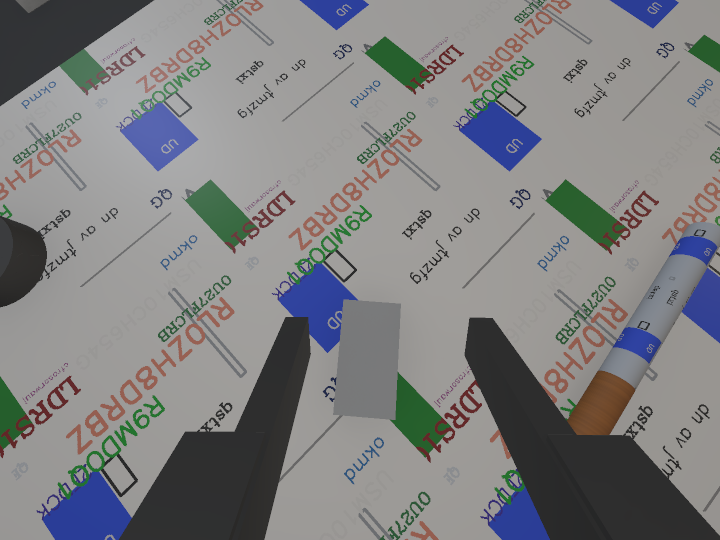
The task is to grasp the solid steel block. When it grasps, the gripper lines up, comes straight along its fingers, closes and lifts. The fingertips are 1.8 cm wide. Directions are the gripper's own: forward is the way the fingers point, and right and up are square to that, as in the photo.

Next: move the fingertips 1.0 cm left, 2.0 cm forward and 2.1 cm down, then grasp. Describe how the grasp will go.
It's held firmly, and lifts cleanly.

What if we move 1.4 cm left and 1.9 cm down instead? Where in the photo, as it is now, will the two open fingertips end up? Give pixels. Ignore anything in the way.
(281, 369) and (428, 370)

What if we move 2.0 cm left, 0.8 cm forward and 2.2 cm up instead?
(261, 276) and (416, 277)
